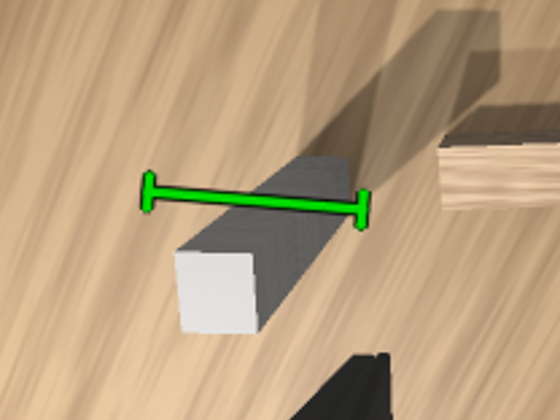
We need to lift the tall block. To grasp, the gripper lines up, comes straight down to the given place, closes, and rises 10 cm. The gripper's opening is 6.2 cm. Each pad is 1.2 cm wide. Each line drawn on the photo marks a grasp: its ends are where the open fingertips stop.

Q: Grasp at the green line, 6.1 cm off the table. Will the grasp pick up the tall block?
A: Yes.
